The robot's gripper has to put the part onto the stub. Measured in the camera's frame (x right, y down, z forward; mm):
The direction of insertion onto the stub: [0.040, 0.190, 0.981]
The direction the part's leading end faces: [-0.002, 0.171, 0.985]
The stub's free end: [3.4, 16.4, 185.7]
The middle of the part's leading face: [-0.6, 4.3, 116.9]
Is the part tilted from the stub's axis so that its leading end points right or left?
Left
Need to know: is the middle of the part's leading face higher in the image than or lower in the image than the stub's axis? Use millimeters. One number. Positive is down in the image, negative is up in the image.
1
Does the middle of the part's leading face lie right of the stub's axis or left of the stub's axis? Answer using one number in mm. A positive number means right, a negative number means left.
-1
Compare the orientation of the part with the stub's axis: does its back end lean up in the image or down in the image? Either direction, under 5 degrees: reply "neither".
neither
